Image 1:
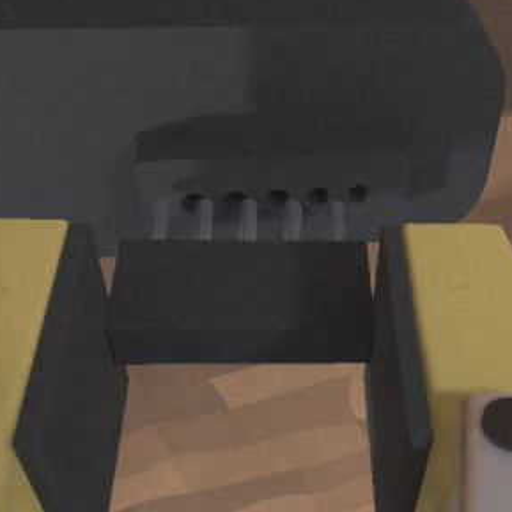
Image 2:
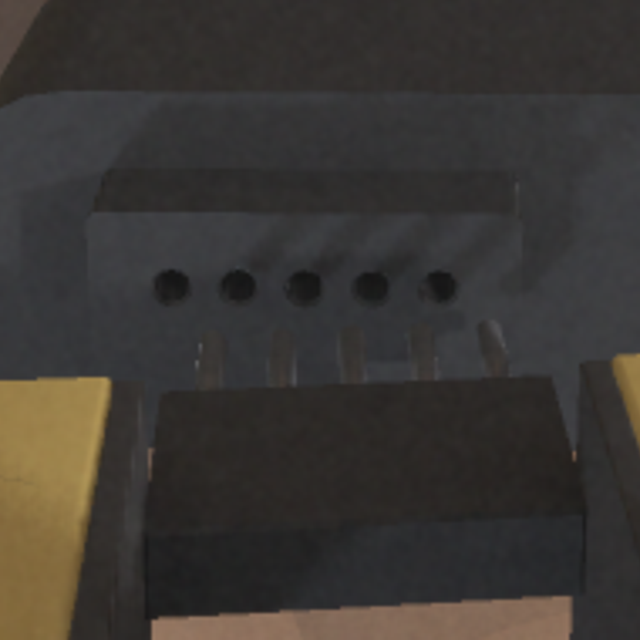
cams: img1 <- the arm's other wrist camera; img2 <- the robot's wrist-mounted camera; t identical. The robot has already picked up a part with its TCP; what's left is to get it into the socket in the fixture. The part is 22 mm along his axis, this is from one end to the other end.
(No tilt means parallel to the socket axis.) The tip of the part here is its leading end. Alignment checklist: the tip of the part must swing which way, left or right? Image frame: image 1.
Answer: left
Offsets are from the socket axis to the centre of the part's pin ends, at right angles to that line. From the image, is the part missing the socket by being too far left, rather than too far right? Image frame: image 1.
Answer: Yes
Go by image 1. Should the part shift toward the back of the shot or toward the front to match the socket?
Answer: Toward the back
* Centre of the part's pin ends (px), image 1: (248, 205)
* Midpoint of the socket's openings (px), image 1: (277, 199)
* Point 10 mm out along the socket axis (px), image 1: (284, 253)
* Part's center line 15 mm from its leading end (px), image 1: (245, 296)
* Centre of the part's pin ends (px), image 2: (351, 337)
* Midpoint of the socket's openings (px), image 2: (305, 288)
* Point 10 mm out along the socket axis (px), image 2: (294, 376)
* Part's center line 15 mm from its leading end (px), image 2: (361, 481)
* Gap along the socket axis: 3 mm
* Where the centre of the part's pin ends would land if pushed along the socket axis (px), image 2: (353, 309)
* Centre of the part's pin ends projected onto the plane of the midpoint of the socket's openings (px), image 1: (246, 189)
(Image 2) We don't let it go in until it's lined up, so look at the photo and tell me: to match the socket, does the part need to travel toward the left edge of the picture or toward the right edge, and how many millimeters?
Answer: Toward the left edge, 4 mm
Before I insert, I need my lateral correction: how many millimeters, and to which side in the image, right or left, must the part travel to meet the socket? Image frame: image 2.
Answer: 4 mm, left
